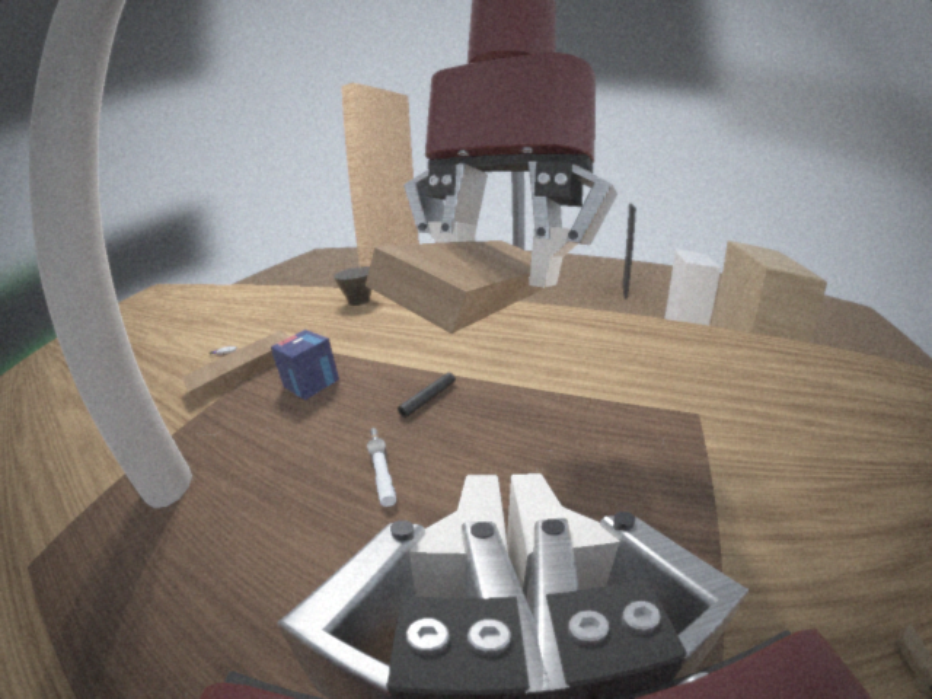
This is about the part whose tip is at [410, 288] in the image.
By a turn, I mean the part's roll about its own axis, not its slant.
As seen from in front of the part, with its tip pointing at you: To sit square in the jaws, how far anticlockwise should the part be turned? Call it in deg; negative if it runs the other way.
19
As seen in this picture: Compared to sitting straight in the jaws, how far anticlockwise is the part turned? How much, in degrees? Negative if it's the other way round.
-19
